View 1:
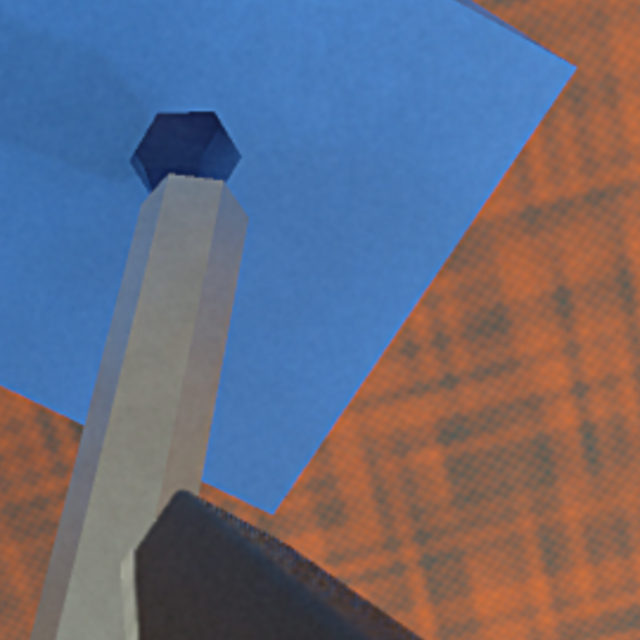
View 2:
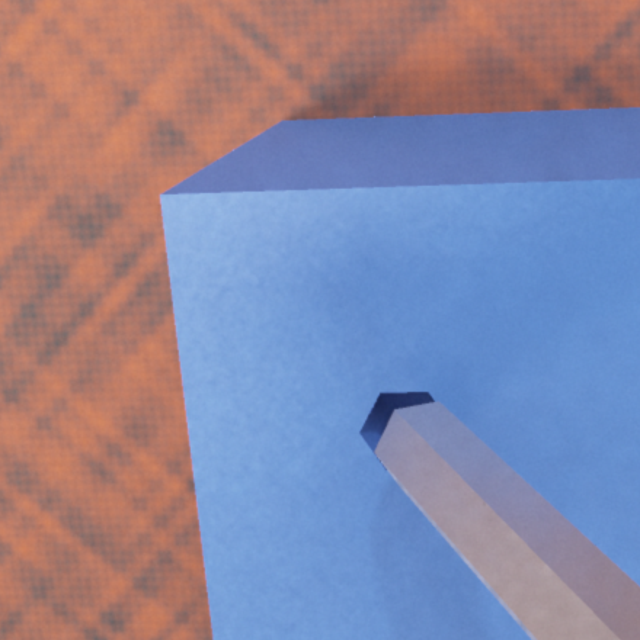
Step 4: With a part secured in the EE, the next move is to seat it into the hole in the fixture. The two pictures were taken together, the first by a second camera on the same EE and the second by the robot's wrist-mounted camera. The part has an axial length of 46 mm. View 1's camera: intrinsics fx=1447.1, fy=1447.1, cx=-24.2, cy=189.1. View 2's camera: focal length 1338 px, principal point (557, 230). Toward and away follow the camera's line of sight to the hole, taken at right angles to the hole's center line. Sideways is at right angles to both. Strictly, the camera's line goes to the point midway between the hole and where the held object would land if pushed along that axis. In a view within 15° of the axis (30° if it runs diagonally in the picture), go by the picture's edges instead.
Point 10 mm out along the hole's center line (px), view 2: (381, 490)
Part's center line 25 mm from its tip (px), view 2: (578, 608)
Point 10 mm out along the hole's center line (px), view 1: (209, 213)
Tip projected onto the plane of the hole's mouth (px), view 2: (425, 419)
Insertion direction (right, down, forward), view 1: [0.00, -0.33, 0.95]
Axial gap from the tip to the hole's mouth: 4.0 mm
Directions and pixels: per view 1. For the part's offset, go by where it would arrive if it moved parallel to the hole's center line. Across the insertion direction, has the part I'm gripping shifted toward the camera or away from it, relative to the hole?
It has shifted away from the camera.
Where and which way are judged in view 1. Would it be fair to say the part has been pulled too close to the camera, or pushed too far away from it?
pushed
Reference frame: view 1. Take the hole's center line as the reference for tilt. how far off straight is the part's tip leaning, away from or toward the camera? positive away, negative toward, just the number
-18°
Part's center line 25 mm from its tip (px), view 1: (117, 561)
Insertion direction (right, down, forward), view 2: [0.06, -0.24, 0.97]
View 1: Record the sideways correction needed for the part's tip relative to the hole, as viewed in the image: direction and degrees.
Left, 24°
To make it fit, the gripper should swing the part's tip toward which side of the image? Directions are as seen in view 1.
Left
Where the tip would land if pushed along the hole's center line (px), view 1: (186, 185)
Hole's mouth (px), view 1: (185, 159)
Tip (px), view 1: (195, 206)
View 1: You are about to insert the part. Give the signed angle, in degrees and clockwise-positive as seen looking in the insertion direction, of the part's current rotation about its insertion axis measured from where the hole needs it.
+2°
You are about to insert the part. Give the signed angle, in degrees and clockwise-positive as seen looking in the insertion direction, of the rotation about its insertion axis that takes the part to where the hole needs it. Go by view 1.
-2°
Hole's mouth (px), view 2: (407, 431)
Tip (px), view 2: (416, 441)
